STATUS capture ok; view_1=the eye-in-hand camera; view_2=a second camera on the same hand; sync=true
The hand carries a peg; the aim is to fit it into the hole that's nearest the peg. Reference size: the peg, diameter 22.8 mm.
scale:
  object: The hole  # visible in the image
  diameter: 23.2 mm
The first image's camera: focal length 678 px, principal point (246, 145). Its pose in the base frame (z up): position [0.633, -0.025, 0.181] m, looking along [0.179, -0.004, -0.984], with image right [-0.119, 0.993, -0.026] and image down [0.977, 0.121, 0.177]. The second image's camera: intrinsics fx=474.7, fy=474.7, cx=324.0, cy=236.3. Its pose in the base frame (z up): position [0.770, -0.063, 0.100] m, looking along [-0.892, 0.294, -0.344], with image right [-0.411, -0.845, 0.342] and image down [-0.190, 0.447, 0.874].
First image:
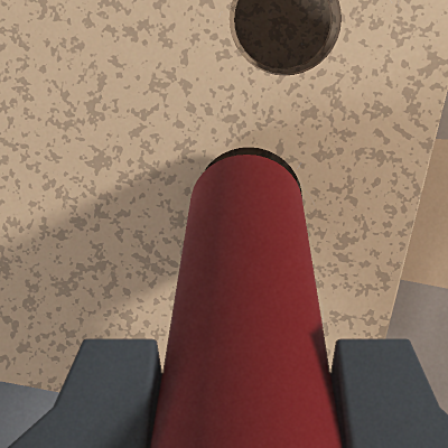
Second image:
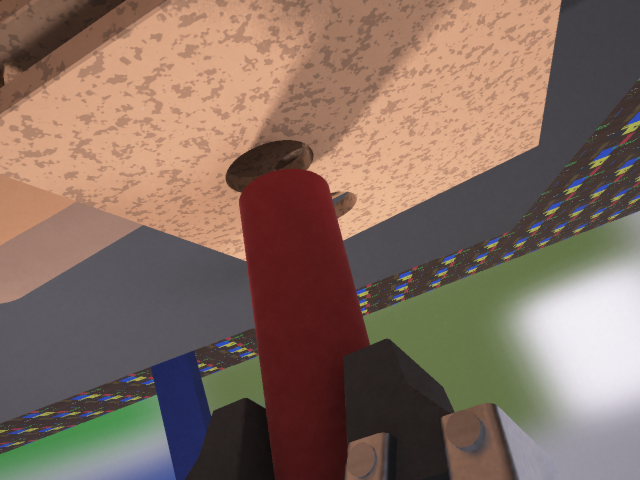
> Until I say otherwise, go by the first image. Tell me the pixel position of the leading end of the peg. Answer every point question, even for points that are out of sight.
(246, 205)

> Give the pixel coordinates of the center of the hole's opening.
(248, 199)

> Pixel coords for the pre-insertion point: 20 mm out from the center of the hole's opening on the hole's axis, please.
(246, 226)

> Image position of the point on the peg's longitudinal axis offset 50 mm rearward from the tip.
(246, 381)

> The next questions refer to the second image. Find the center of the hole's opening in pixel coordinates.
(270, 168)

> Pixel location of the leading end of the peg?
(285, 199)

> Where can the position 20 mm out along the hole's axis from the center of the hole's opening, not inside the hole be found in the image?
(295, 237)

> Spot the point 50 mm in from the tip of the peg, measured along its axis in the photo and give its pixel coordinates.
(324, 402)

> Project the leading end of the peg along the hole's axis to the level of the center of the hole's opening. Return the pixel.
(273, 169)

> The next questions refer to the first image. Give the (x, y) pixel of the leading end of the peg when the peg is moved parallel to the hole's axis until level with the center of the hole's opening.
(247, 194)

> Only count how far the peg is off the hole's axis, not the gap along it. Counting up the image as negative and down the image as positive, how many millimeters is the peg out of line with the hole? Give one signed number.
-1 mm

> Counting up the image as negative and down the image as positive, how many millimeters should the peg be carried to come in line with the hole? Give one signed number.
+1 mm

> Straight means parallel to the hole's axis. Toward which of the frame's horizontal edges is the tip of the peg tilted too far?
Toward the top edge

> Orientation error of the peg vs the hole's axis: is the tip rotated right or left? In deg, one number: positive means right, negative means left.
-1
